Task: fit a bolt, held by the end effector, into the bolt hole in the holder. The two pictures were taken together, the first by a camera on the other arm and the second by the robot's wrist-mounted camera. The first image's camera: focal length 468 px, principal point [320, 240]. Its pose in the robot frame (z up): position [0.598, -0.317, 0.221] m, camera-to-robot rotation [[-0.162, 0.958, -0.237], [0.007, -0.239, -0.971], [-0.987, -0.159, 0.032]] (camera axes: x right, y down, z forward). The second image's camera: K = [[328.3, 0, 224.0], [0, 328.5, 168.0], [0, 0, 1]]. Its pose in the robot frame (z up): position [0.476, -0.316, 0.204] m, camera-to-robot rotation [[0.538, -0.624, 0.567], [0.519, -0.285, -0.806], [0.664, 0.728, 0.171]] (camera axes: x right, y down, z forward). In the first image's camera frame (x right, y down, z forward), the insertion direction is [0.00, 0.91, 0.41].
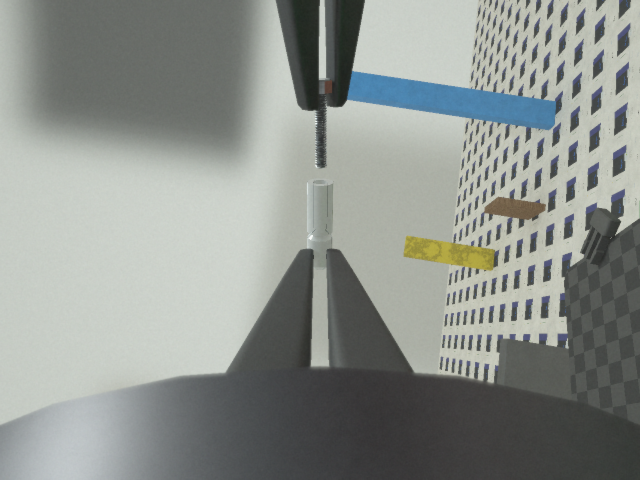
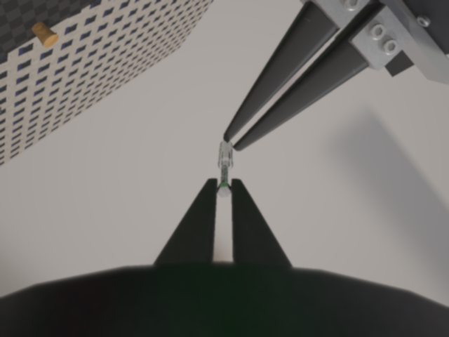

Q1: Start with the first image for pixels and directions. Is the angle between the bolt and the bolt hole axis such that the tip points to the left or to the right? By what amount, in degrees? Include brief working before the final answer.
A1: Tip at [321, 166]
20 mm back along its center line: [320, 82]
If it were straight, that would be at [321, 82]
The difference has a component of 0.9 px to the left
At about 4.34 px/mm, that's 0.9 / 4.34 = 0.2 mm
Its rear end leans asin(0.2 / 20) = 1° that way, so its tip points to the right
=> 1° right
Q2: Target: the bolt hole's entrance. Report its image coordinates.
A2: [320, 182]
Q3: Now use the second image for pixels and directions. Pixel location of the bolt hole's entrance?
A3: [225, 164]
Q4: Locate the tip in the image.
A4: [224, 168]
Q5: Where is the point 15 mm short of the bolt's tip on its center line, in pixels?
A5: [224, 184]
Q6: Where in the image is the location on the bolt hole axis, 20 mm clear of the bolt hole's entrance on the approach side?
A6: [224, 185]
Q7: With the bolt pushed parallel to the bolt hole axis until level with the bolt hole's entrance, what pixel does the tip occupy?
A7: [224, 164]
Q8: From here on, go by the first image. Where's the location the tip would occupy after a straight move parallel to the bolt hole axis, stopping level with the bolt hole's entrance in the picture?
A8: [321, 181]
